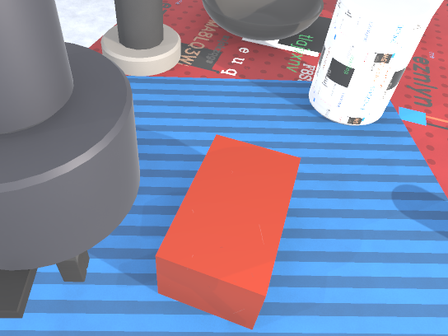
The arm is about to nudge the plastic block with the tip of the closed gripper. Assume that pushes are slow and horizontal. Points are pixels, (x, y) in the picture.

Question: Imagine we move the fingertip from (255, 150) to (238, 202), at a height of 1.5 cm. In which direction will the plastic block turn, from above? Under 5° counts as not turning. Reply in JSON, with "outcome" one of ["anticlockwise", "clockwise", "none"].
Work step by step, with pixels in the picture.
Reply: In the picture, it goes mostly down.
The center of mass is at (232, 222). Projected to the push's height, it's at (231, 230).
The push's line passes through the center of mass.
Pushing down, through the center of mass, slides it with almost no turn.
Answer: {"outcome": "none"}
